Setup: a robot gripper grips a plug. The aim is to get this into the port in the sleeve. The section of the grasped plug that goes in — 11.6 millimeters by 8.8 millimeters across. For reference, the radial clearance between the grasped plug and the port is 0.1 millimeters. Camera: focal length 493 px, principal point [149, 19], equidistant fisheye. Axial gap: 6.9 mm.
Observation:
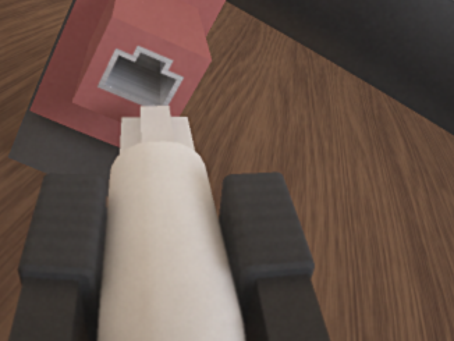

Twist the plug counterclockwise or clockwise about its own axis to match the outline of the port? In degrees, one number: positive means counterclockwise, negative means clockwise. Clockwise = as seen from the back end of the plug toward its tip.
-25
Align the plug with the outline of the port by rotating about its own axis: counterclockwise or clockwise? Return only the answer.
Clockwise
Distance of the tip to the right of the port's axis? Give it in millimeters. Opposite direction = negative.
2.7
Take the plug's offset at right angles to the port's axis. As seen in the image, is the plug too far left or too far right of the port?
Too far right
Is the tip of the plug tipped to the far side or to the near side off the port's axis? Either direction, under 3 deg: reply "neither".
Far side
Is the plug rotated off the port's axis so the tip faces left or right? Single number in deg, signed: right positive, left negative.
-2
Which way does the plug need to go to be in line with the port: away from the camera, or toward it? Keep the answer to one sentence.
It needs to go toward the camera.
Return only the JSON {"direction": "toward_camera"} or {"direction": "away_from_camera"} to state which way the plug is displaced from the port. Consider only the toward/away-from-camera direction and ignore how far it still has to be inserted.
{"direction": "away_from_camera"}
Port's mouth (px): [140, 82]
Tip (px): [154, 133]
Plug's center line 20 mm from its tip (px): [159, 197]
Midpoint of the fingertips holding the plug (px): [163, 216]
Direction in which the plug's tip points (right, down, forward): [-0.03, -0.26, 0.97]
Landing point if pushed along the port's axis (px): [154, 113]
